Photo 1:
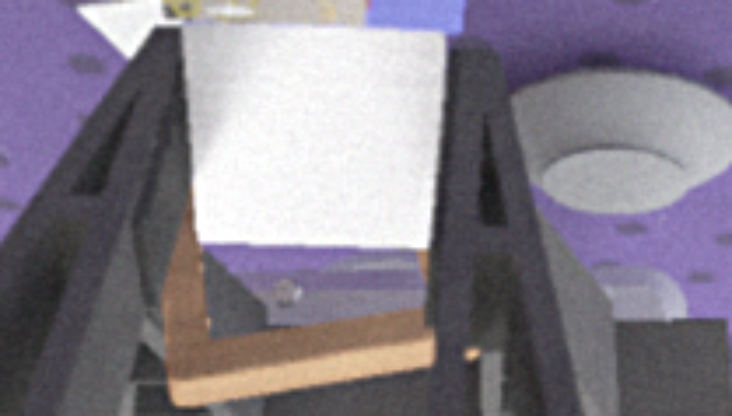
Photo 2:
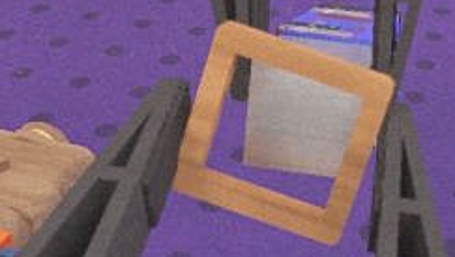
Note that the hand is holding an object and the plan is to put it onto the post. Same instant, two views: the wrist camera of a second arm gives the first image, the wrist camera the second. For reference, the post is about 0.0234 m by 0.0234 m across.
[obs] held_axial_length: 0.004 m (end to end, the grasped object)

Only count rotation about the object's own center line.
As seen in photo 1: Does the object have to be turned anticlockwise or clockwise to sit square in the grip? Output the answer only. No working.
Clockwise
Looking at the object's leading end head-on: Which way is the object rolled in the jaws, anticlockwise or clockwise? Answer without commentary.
Anticlockwise
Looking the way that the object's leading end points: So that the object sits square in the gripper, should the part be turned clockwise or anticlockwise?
Anticlockwise
